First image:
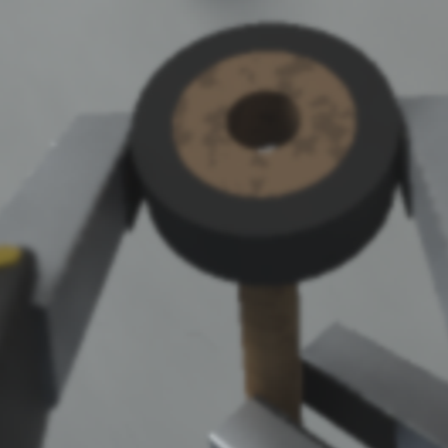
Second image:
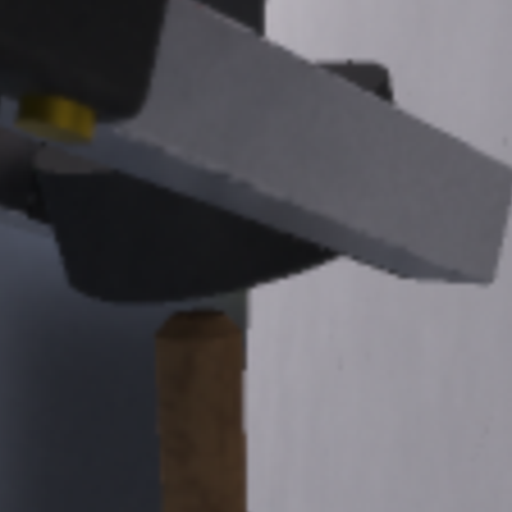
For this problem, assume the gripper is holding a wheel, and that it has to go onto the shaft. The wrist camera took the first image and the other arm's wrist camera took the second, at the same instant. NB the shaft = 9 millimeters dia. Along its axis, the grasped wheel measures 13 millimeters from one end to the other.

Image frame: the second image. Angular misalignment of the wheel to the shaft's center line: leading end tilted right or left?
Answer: Right

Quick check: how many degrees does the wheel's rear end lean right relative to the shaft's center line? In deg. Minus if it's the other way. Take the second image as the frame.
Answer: -11

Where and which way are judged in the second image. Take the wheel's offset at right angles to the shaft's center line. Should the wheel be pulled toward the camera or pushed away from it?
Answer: pulled

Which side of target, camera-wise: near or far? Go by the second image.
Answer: Far.

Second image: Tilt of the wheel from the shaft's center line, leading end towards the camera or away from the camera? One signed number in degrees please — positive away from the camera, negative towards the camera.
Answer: 8
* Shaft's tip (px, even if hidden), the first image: (265, 238)
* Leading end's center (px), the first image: (269, 177)
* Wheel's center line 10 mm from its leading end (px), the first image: (265, 133)
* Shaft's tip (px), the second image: (197, 313)
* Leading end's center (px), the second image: (237, 240)
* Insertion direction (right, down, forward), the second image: [0.04, 0.95, 0.30]
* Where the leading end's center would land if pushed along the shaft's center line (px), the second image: (239, 307)
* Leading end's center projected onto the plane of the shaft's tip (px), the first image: (271, 213)
